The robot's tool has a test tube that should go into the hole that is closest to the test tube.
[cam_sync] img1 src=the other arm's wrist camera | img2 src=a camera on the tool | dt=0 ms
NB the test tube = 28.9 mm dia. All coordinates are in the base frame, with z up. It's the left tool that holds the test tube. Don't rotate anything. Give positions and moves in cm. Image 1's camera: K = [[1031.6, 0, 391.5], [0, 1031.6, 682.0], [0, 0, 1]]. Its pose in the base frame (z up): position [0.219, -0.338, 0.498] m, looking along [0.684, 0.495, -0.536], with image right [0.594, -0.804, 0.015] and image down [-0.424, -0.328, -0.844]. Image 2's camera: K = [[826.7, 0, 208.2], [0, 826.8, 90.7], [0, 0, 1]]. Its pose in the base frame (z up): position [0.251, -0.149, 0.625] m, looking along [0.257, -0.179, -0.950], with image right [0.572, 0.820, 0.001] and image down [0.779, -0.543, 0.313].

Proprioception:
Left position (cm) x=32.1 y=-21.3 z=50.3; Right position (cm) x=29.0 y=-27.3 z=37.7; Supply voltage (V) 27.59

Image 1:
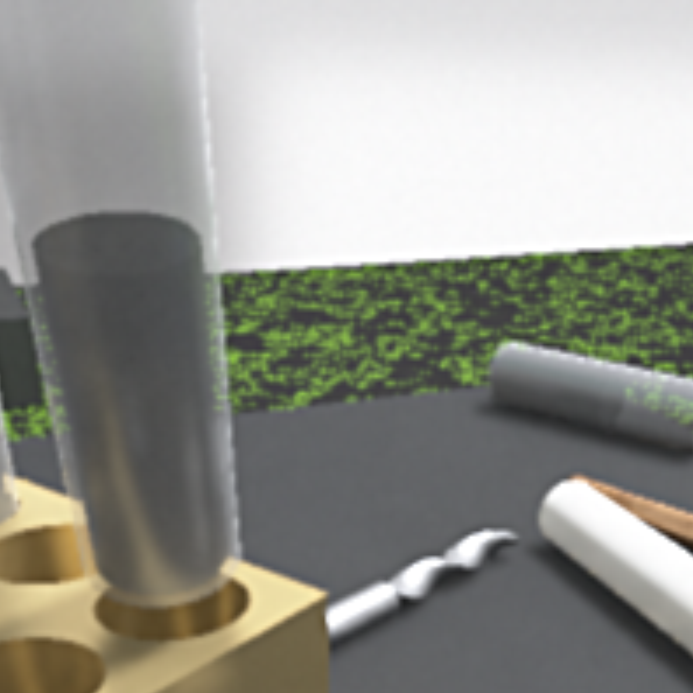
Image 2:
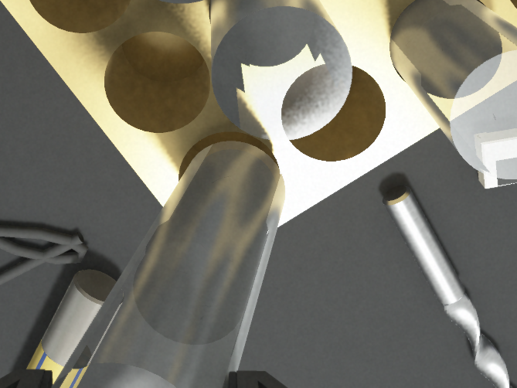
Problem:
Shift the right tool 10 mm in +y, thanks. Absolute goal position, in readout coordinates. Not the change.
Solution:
x=29.0 y=-26.3 z=37.7
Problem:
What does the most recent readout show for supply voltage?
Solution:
27.59 V
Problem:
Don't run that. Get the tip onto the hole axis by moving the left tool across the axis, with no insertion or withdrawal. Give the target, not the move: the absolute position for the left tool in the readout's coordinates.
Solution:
x=32.1 y=-21.5 z=50.3
